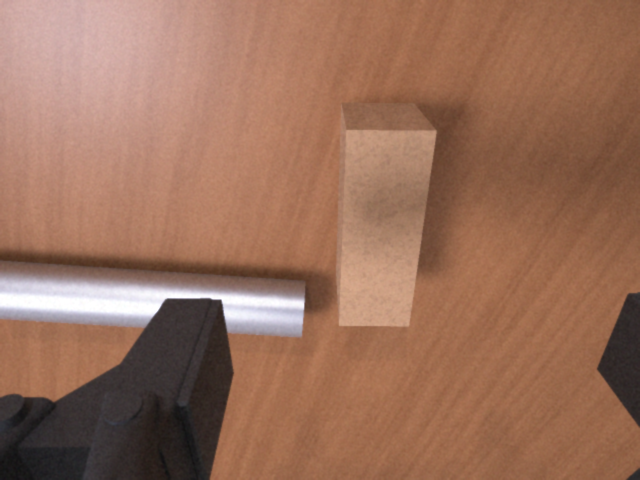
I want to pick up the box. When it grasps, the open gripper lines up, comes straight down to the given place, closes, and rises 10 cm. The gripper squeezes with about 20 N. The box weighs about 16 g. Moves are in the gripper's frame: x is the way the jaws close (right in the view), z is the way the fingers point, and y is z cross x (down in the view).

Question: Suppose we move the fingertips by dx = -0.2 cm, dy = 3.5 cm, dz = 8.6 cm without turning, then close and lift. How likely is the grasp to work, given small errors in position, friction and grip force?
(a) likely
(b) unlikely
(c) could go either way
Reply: a

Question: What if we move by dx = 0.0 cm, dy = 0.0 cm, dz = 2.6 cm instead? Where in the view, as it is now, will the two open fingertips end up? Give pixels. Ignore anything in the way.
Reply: [248, 263] and [548, 259]

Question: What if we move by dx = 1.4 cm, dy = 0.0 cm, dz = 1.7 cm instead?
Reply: [305, 283] and [629, 279]

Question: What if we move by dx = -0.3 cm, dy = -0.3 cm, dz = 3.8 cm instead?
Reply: [243, 229] and [519, 225]
